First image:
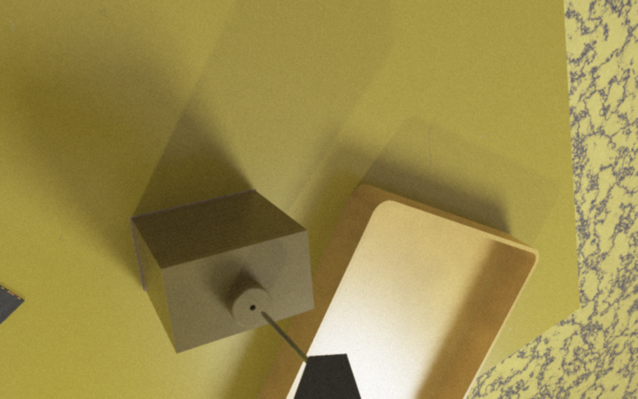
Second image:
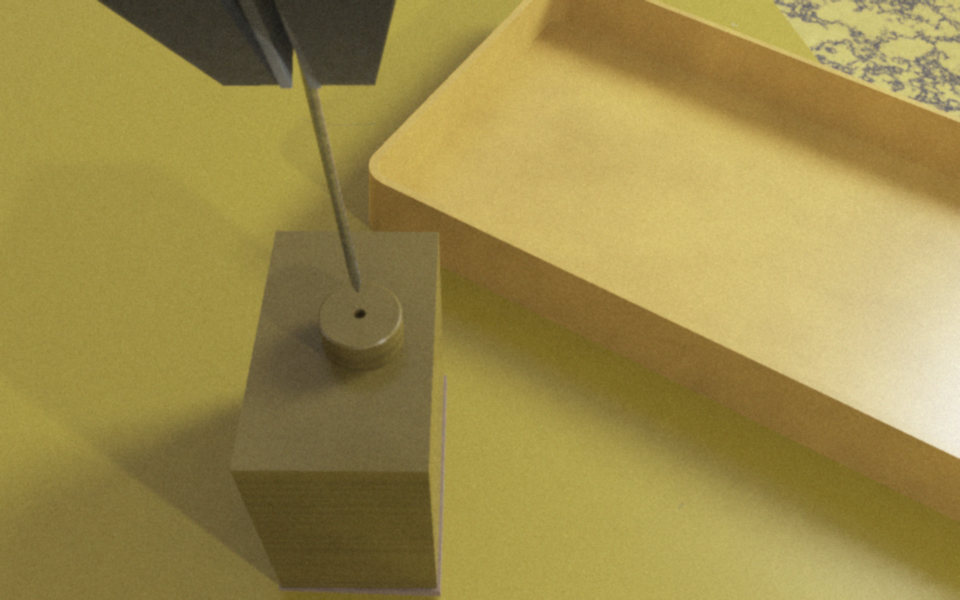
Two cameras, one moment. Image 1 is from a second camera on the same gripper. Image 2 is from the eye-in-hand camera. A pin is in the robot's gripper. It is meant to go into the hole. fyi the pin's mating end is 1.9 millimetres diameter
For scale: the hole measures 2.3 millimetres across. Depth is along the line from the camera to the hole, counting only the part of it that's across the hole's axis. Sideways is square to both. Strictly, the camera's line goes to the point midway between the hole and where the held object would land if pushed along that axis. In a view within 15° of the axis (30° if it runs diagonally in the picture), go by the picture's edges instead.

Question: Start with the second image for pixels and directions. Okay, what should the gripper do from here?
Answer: Tilt the pin's tail end 3 degrees right, pivoting on its leading end. Move the pin 2 mm towards the camera. Then guide it straight in.
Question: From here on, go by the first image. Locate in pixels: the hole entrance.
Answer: [252, 307]
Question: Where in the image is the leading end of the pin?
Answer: [261, 311]
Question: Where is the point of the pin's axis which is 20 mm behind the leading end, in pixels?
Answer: [284, 335]
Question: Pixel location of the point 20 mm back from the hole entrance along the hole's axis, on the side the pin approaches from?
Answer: [274, 334]
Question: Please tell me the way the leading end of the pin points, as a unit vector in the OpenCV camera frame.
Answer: [-0.45, -0.24, 0.86]
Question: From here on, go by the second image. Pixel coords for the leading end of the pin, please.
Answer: [358, 292]
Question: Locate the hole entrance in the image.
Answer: [359, 313]
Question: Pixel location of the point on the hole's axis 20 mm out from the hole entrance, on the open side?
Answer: [348, 241]
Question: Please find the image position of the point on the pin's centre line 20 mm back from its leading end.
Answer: [340, 215]
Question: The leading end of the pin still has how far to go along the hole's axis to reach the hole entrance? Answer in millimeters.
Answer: 4 mm
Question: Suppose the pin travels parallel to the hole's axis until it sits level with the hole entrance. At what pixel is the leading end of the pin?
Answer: [360, 306]
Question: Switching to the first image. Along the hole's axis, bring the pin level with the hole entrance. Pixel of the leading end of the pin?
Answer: [257, 306]
